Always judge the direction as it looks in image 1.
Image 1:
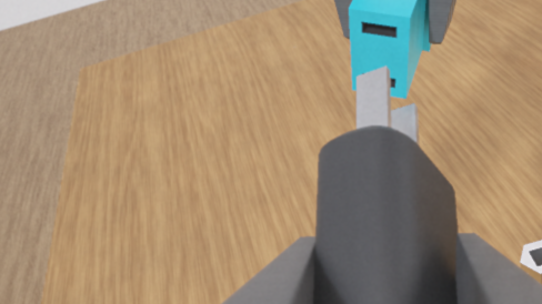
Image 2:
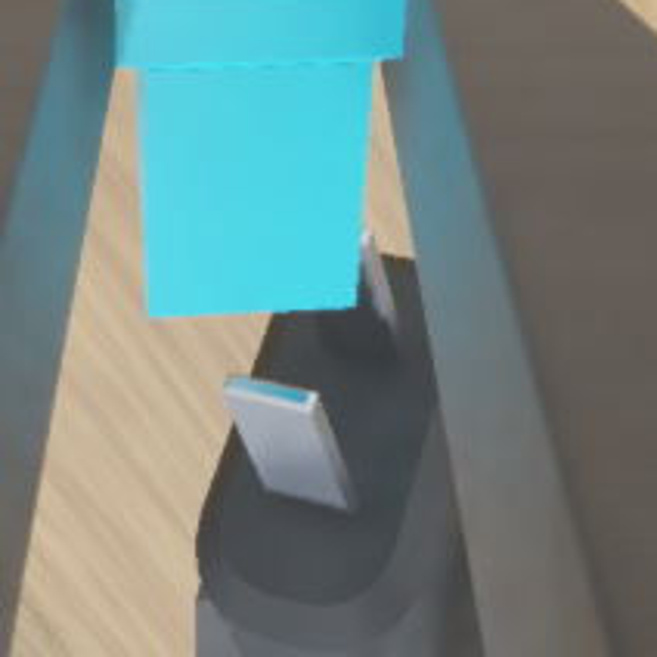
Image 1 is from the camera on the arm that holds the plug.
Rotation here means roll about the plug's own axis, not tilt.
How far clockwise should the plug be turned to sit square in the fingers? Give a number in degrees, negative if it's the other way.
26.2
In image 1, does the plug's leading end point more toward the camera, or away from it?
Away
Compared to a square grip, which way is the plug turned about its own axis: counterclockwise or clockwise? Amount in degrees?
Counterclockwise, 26.2°
